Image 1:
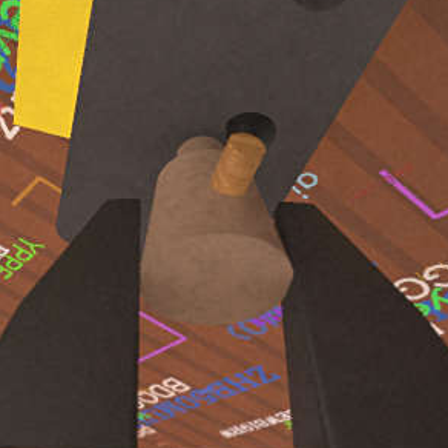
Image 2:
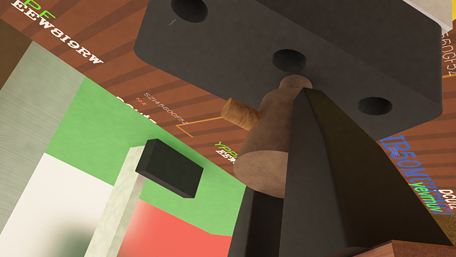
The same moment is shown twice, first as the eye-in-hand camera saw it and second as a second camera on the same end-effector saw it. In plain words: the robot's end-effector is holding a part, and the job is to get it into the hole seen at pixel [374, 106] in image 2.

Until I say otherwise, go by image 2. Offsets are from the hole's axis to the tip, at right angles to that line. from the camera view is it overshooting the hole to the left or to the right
to the left
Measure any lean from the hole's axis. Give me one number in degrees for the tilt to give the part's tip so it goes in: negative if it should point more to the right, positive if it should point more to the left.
-2°
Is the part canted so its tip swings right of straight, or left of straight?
Left
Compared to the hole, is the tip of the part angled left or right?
Left.
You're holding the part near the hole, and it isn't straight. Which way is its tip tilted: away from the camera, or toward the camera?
away
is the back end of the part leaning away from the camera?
no
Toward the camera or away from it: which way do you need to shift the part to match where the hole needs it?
Away
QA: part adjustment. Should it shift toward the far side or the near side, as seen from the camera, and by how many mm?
Far side, 7.9 mm
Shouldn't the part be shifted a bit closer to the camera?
No
